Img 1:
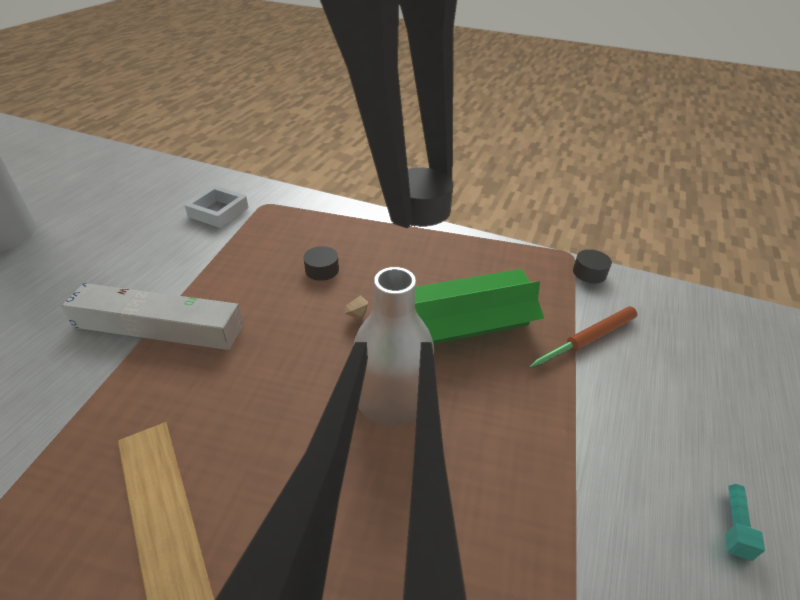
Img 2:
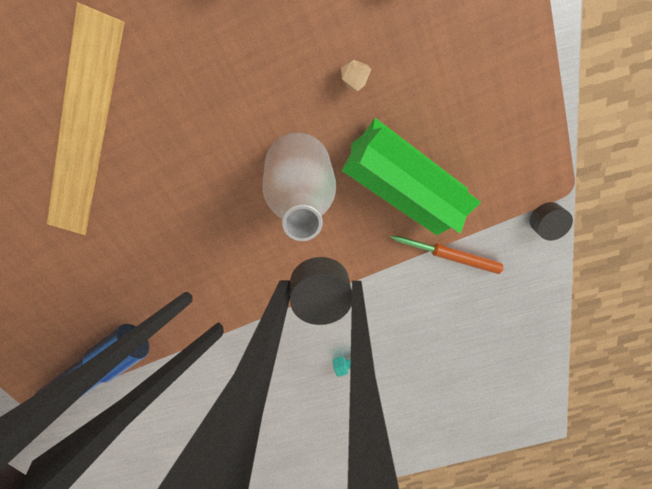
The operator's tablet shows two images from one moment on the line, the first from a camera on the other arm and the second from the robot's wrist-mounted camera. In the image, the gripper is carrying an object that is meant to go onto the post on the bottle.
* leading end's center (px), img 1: (420, 210)
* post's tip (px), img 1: (395, 279)
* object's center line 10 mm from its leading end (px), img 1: (421, 188)
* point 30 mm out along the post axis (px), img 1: (396, 223)
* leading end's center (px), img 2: (319, 281)
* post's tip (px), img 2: (302, 223)
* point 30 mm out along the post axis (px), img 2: (305, 256)
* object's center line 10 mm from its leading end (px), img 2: (321, 296)
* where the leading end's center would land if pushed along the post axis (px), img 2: (314, 238)
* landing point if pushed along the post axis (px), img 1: (416, 281)
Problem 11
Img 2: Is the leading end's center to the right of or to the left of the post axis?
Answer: right
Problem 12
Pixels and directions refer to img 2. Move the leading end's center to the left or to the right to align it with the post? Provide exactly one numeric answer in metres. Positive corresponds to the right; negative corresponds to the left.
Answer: -0.0049
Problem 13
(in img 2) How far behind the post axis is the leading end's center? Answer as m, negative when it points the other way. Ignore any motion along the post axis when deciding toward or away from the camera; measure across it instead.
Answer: +0.0085
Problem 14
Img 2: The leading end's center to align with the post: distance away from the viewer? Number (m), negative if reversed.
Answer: -0.0085
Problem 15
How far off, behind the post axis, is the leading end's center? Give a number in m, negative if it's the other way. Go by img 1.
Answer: -0.0003
